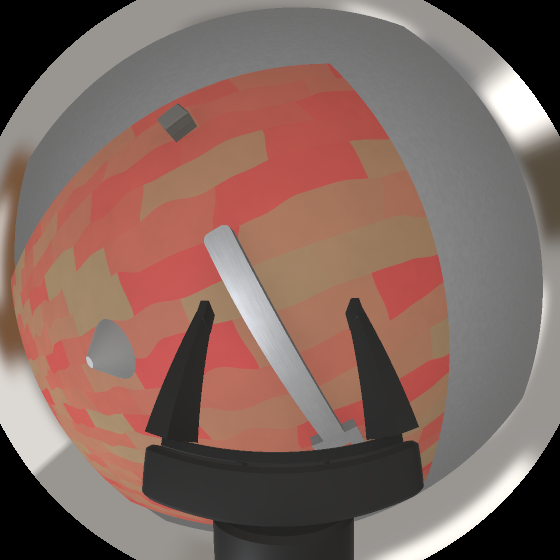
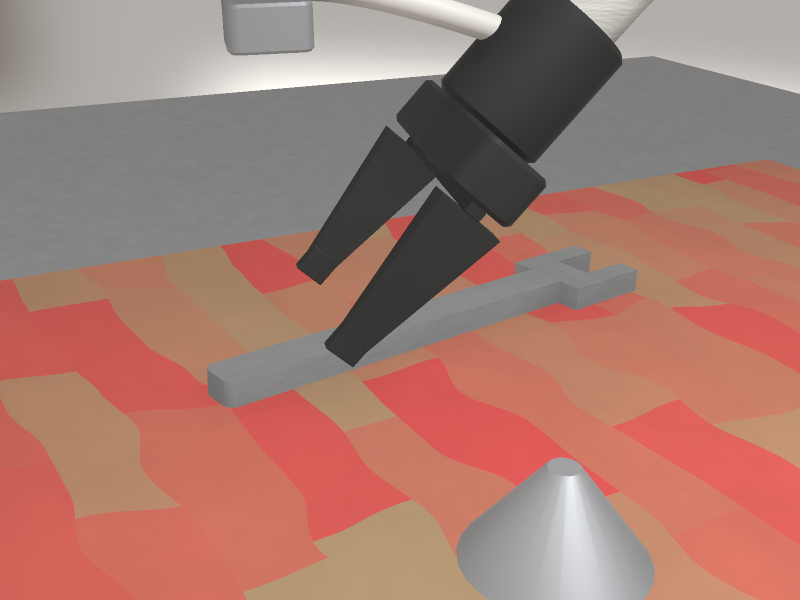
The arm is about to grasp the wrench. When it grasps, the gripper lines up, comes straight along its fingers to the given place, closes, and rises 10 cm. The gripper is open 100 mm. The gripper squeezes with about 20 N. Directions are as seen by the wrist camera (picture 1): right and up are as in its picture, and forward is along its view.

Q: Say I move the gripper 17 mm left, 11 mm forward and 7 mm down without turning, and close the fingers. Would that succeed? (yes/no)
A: no

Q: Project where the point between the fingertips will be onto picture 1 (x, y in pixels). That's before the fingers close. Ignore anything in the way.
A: [257, 314]
